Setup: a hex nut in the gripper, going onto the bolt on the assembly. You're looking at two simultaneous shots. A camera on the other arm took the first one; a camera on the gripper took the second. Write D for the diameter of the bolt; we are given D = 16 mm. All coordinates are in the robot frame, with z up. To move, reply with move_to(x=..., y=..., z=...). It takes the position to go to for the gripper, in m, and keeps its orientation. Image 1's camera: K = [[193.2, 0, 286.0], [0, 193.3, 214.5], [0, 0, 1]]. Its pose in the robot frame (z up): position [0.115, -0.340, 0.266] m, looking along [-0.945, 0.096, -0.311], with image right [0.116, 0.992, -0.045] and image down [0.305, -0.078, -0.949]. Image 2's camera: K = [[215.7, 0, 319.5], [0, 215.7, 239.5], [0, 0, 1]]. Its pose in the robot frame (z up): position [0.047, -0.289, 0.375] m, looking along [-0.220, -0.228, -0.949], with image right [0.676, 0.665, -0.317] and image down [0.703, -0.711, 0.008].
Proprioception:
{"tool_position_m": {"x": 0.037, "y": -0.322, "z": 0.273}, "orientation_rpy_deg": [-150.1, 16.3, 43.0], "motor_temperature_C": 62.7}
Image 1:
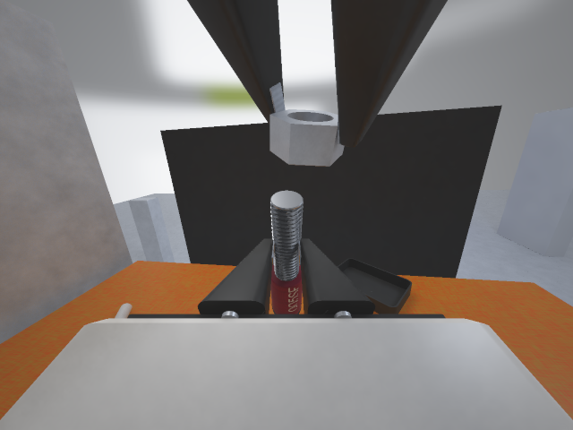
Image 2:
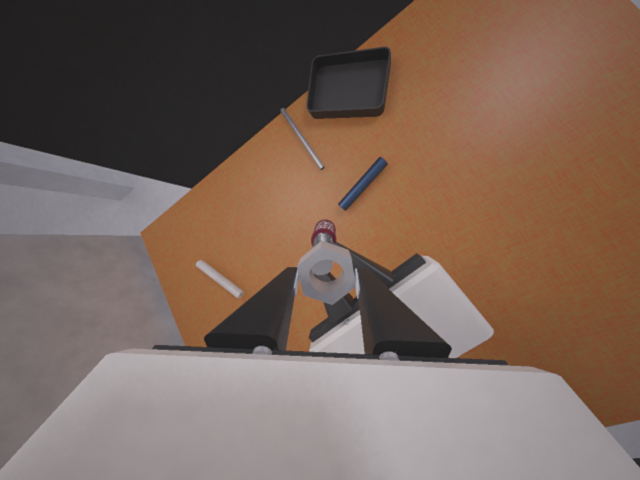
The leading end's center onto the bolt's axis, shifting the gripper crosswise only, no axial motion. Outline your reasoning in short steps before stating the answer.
Now at {"x": 0.037, "y": -0.322, "z": 0.273}
Move by {"x": 0.001, "y": -0.008, "z": 0.000}
x: 0.037 + 0.001 = 0.038
y: -0.322 - 0.008 = -0.330
z: 0.273 + 0.000 = 0.273
So: move_to(x=0.038, y=-0.330, z=0.273)
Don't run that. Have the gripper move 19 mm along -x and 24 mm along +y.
move_to(x=0.018, y=-0.298, z=0.273)
